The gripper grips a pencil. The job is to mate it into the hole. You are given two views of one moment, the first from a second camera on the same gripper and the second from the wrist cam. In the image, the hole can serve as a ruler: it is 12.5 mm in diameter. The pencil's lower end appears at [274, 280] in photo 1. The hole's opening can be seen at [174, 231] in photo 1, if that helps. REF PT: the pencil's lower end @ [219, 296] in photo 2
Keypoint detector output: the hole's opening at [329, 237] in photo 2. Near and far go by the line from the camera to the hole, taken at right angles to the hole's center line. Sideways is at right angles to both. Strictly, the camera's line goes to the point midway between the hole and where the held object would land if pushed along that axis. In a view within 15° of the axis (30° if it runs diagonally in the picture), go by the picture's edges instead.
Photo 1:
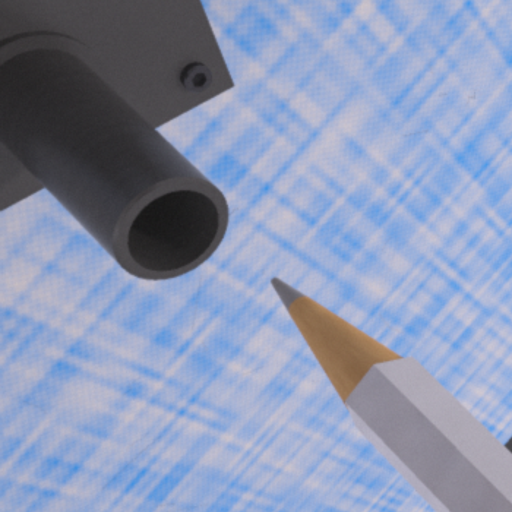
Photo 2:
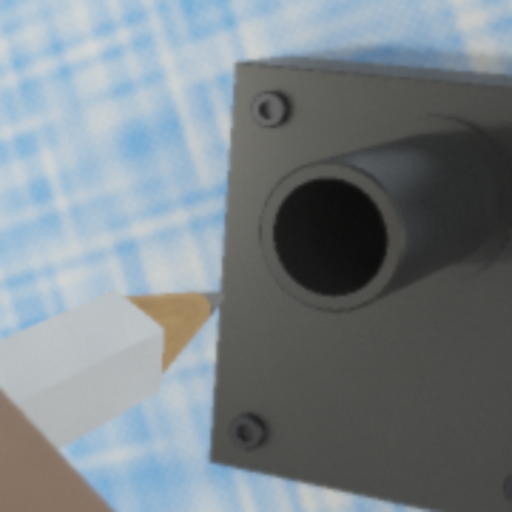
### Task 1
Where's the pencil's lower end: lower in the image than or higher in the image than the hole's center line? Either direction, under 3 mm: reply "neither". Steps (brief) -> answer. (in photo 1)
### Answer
Leading end at [274, 280], hole at [174, 231]
Gap along the axis ≈ 19.1 mm
Pushed straight in, it lands at [188, 198]
Its miss has a component of 33.8 px toward the top of the picture
Scale that way ≈ 7.82 px/mm
Offset = 33.8 / 7.82 = 4.3 mm
=> Higher

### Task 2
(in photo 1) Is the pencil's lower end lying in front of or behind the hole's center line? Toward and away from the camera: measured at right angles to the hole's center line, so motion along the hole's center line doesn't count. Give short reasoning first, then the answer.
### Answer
Photo 1: leading end at [274, 280], hole at [174, 231]
Photo 2: leading end at [219, 296], hole at [329, 237]
Let g be the gap along the axis, d the offset away from photo 1's camera, and s the offset downward in photo 1
s ≈ -4.3 mm
In photo 1 it looks 11.5 mm out along the axis: 0.71 g + 0.71 d + 0.01 s = 11.5
In photo 2 it looks 1.7 mm across the axis (down is positive): -0.97 d + 0.23 s = 1.7
Solving: g = 19.0 mm, d = -2.8 mm
=> In front

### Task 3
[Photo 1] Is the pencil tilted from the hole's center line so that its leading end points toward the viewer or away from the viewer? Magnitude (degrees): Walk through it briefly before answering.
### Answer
If it were straight, the pencil would be seen about 49° from end-on
It's seen about 47° from end-on
Its tail end leans 49 - 47 = 2° toward the viewer, so its leading end points away from the viewer
=> 2° away
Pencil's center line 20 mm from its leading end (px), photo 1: [368, 375]
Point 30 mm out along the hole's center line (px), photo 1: [310, 365]
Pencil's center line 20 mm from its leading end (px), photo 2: [128, 342]
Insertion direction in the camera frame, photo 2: [0.53, -0.10, 0.84]
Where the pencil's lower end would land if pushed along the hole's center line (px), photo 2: [294, 267]

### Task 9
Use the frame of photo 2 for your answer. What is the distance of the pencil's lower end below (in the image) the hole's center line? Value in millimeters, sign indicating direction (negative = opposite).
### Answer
1.6
